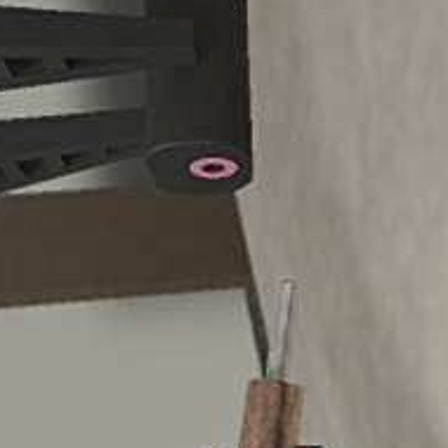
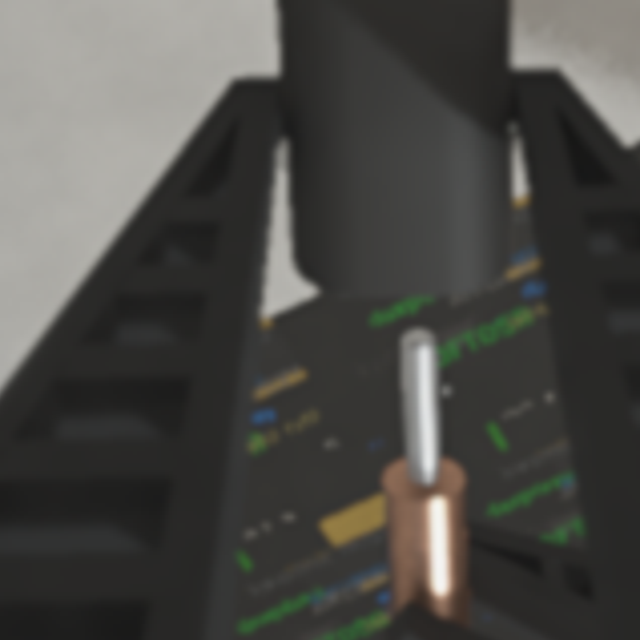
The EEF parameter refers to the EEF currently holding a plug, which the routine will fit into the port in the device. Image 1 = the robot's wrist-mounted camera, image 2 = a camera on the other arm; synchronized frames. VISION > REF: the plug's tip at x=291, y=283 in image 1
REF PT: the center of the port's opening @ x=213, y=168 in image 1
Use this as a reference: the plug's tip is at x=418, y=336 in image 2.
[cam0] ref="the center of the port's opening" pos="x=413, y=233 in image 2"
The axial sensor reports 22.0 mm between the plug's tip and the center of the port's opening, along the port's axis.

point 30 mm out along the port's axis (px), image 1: x=217, y=331
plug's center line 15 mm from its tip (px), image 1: x=279, y=367
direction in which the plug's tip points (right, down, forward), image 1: [0.14, -0.97, 0.22]
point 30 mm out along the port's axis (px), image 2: x=420, y=469
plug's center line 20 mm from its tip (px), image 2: x=424, y=494
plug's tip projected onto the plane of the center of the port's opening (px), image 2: x=413, y=170
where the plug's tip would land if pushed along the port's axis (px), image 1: x=285, y=164
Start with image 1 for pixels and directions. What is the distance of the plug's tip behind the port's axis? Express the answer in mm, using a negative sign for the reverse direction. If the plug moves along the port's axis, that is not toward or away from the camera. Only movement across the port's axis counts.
0
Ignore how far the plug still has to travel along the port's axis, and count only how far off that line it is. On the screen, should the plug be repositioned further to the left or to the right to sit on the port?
It should be repositioned further to the left.
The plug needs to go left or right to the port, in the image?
Left
